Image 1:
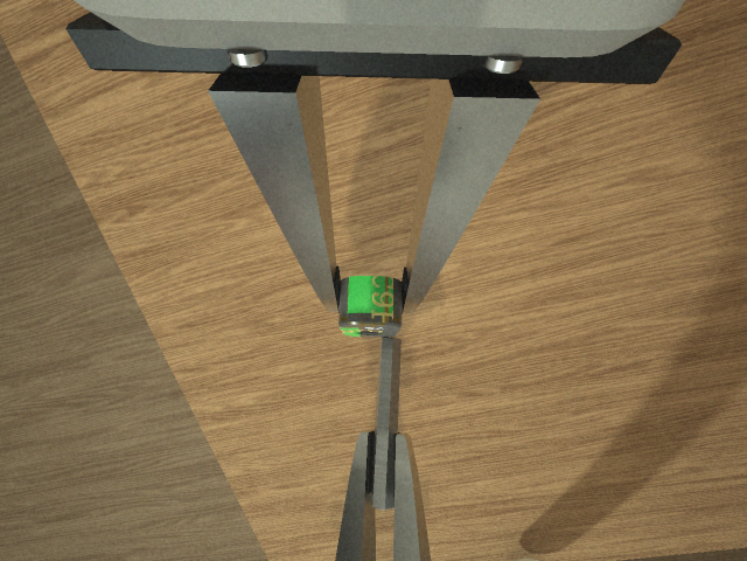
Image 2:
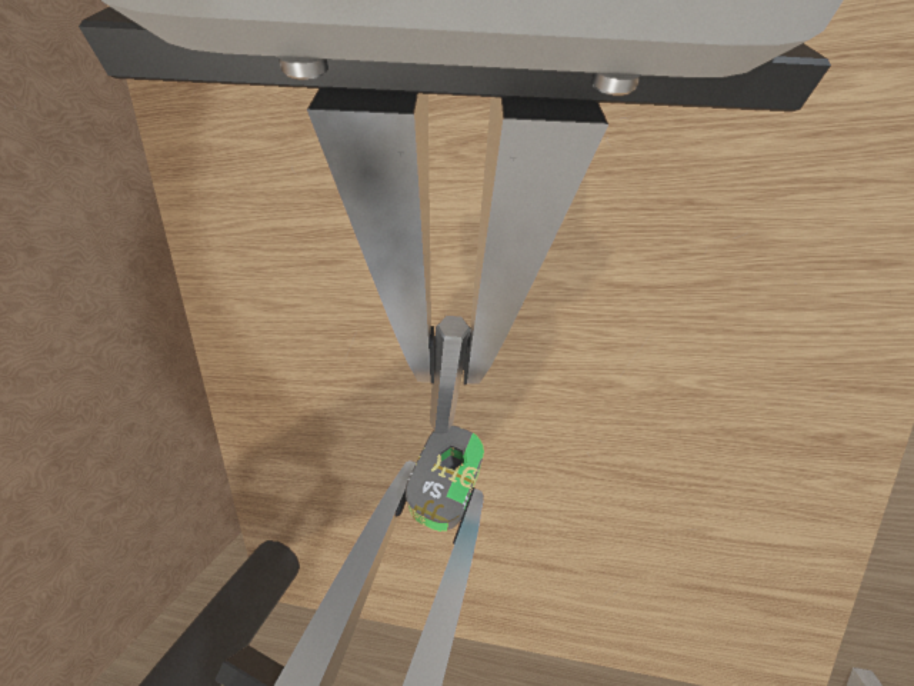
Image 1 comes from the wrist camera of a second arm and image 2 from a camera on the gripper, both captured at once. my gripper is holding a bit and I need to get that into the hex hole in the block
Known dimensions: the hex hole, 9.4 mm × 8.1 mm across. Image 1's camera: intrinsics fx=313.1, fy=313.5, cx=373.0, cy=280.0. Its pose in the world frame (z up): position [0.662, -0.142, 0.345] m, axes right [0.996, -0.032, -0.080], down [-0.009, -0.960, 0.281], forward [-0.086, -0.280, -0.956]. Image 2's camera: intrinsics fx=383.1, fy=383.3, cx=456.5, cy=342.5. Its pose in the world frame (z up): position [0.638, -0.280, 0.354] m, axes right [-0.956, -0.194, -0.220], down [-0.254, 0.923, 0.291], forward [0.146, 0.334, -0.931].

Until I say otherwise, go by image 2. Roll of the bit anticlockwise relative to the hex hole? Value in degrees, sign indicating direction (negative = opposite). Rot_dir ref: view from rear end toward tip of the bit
21
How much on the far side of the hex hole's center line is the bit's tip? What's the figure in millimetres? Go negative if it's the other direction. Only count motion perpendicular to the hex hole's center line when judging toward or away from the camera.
12.7
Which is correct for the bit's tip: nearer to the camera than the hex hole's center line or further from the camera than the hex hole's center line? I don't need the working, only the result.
further
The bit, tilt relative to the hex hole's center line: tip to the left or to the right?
left
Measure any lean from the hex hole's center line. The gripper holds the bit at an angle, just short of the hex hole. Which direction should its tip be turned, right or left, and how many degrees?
Right, 3 degrees
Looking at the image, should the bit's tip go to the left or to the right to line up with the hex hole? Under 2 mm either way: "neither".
right
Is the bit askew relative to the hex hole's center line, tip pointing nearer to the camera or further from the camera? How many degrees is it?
further, 1°
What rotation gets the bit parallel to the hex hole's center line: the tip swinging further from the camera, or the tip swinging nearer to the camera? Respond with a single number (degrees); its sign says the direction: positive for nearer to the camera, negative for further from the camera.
1
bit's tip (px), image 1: [390, 338]
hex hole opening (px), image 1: [368, 333]
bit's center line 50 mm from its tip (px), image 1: [383, 475]
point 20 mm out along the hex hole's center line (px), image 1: [367, 388]
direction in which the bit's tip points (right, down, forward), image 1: [0.07, -0.95, 0.29]
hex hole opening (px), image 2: [452, 456]
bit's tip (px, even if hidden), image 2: [441, 423]
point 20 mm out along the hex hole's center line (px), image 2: [454, 433]
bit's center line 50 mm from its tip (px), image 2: [450, 347]
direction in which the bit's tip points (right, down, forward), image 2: [-0.09, 0.59, 0.80]
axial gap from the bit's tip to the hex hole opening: 0.3 mm
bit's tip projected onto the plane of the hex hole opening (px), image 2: [441, 423]
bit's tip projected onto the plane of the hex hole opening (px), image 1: [390, 337]
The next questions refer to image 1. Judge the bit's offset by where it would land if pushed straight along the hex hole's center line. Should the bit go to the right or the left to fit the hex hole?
It should go to the left.
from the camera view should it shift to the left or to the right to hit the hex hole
to the left
